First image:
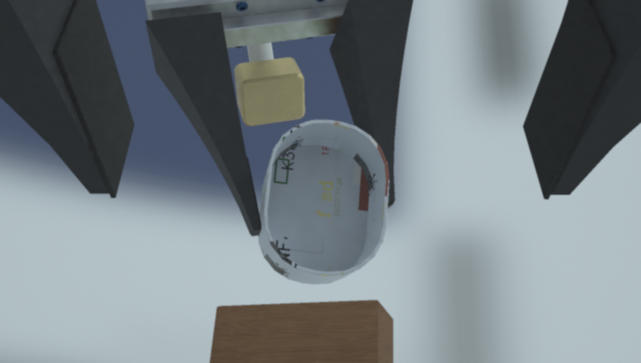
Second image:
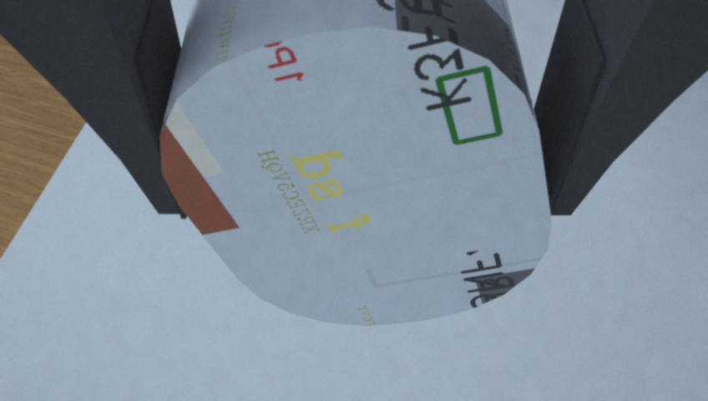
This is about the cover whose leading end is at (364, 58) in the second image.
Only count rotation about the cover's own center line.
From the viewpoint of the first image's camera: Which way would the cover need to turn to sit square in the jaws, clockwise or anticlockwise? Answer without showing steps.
anticlockwise
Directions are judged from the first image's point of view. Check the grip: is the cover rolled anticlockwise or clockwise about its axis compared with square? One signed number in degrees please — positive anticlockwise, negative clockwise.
-18
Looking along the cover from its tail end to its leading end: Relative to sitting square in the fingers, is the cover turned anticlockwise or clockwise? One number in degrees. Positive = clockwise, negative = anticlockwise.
-18
